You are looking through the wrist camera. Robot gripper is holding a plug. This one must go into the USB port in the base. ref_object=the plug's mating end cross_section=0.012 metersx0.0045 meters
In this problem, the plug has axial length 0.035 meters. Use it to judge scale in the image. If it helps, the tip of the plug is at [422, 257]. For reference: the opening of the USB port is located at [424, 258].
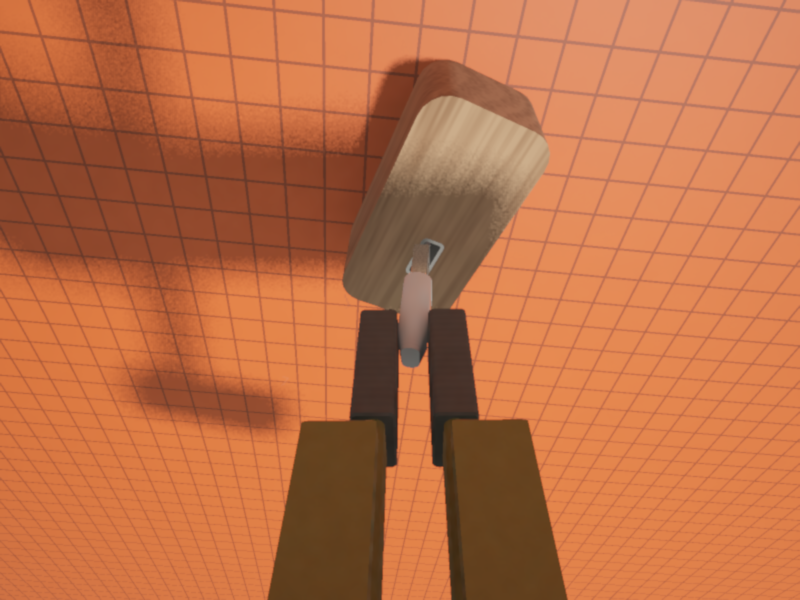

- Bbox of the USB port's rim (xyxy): [408, 240, 441, 276]
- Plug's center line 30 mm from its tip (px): [412, 340]
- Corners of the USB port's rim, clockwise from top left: [425, 240], [441, 246], [423, 276], [408, 270]
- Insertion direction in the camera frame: [0.03, -0.67, 0.74]
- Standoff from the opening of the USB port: 4 mm
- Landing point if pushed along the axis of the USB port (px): [422, 250]
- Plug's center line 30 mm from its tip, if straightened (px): [421, 328]
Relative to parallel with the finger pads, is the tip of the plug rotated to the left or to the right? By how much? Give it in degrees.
Right, 6.1 degrees
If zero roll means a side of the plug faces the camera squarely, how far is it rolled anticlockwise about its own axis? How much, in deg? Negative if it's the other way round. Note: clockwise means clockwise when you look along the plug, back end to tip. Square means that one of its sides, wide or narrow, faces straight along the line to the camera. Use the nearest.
4.9
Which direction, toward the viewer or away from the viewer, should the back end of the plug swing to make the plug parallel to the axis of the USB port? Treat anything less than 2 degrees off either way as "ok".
Toward
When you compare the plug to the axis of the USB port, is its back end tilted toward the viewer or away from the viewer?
Away
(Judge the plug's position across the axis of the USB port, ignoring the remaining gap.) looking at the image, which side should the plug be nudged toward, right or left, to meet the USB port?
right
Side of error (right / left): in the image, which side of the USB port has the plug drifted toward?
Left
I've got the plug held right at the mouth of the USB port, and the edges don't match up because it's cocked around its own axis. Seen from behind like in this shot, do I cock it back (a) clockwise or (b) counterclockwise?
a
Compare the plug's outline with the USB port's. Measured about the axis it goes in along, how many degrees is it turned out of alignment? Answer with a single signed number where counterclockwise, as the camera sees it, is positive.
+24.8 degrees
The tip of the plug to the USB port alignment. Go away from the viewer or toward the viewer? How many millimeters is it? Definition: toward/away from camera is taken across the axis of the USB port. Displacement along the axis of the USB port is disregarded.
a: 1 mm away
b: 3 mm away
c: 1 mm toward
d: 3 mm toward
b
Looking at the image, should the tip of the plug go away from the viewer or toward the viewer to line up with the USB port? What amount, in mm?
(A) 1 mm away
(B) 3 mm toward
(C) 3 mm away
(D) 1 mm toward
C
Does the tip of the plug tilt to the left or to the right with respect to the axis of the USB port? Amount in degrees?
Right, 4.7 degrees
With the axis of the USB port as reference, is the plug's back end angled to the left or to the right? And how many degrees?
Left, 4.7 degrees
